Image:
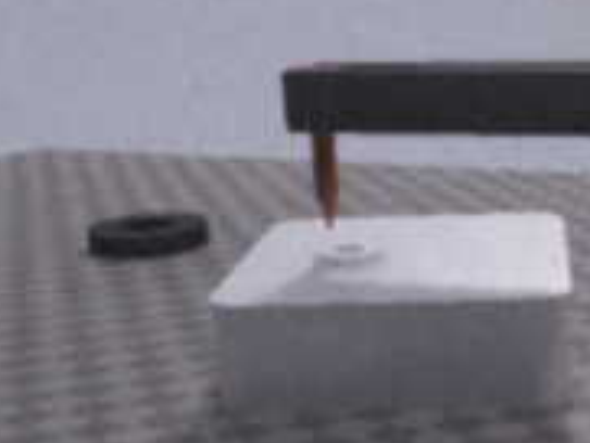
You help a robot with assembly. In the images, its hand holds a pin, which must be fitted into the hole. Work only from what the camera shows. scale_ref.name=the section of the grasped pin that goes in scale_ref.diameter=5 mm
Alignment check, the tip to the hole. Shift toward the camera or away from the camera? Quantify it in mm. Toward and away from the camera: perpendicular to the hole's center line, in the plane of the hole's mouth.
Unclear from this view: probably between 7.0 mm toward and 6.0 mm away. I'd look again from closer, or from another side.
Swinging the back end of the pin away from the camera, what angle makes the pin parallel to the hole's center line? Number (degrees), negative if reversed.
0
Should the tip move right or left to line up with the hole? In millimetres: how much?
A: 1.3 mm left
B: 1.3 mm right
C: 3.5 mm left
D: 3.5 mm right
D
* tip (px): (330, 229)
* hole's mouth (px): (349, 249)
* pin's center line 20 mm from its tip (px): (322, 129)
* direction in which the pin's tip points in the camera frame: [0.04, 0.92, 0.40]
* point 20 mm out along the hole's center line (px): (341, 149)
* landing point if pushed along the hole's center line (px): (331, 247)
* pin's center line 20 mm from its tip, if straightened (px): (322, 129)
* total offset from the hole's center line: 4.0 mm
